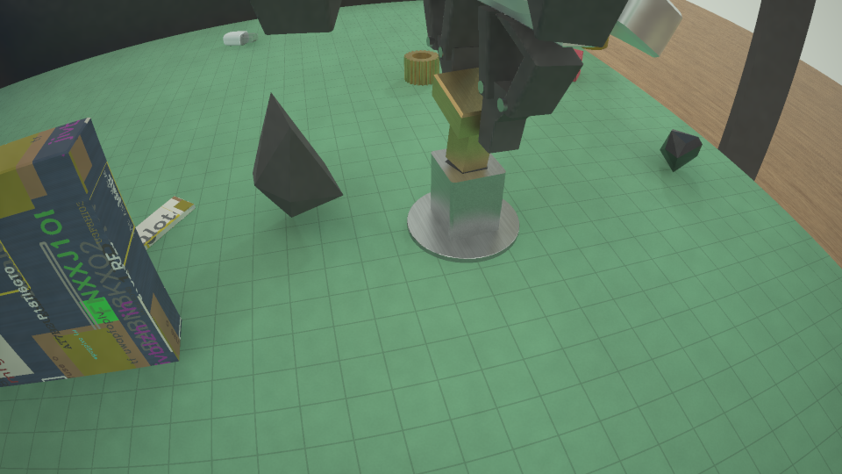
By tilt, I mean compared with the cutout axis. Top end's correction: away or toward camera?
away
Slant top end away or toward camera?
away
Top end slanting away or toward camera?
toward
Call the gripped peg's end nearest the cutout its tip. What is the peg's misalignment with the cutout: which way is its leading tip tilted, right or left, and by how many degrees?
Left, 5 degrees
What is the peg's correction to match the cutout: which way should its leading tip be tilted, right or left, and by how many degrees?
Right, 5 degrees
